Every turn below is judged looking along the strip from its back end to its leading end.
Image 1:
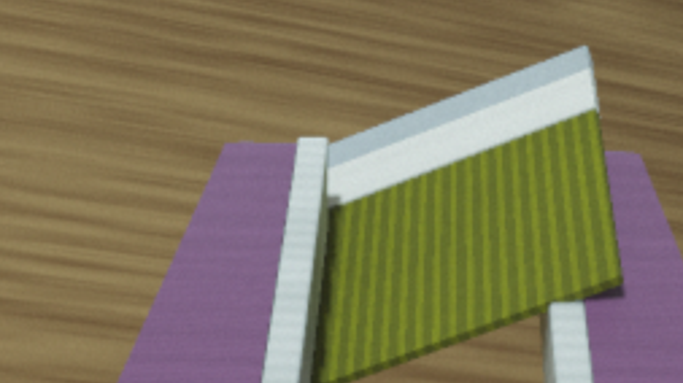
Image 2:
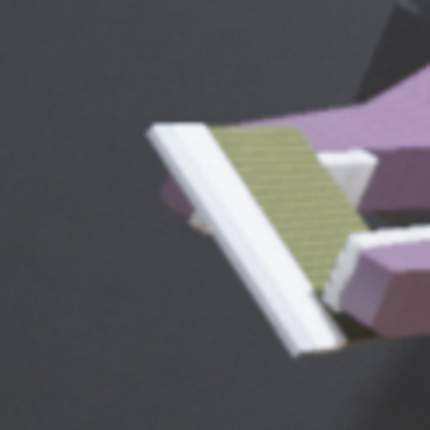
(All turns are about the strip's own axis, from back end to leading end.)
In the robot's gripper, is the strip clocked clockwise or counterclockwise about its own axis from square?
counterclockwise
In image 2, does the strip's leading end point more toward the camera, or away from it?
toward
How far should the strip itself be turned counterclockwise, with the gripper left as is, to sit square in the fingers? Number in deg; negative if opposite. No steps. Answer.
-25
